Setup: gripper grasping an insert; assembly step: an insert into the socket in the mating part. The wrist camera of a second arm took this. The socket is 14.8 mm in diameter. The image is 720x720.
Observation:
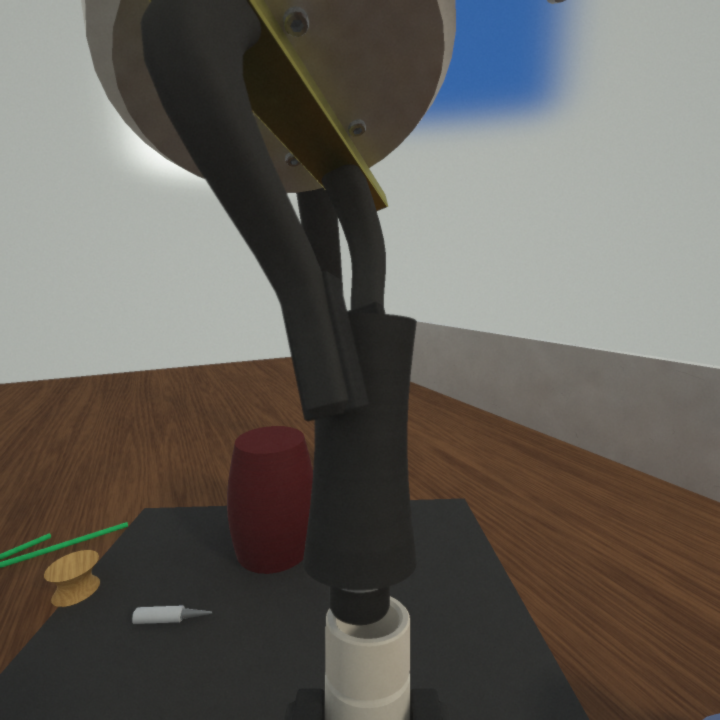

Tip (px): (359, 606)
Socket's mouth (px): (367, 614)
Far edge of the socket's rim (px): (367, 596)
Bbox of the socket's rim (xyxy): [336, 596, 399, 636]
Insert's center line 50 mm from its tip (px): (361, 375)
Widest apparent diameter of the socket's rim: 63 px
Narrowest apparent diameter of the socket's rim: 40 px
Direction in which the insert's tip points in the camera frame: [-0.01, 1.00, -0.06]
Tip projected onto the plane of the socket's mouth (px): (359, 634)
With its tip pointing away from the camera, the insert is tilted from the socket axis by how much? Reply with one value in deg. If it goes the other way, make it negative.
0
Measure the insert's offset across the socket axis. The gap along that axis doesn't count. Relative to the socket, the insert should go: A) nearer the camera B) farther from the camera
B
